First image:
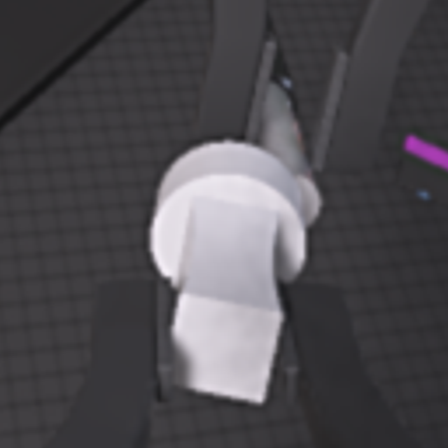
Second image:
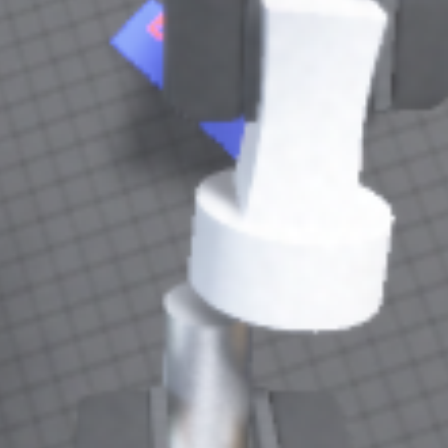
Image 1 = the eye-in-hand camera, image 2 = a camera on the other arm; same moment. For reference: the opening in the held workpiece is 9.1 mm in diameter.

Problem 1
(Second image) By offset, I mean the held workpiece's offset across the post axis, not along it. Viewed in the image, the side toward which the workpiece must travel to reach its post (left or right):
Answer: Left
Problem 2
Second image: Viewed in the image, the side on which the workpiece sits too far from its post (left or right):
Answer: Right
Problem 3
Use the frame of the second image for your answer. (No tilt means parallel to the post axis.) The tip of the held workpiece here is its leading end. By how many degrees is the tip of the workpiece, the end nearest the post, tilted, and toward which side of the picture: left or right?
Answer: 4° to the left
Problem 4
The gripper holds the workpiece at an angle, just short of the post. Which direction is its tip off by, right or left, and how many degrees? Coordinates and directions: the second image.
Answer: Left, 4 degrees
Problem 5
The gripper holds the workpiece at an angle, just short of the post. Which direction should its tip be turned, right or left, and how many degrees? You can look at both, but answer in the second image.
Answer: Right, 4 degrees
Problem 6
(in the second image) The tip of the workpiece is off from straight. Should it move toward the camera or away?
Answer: away
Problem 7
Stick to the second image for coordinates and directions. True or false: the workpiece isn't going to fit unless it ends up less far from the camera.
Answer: True
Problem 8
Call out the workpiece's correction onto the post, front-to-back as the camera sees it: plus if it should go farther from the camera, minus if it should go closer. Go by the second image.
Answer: -1.9 mm
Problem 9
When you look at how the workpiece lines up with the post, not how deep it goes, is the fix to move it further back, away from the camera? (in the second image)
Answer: No
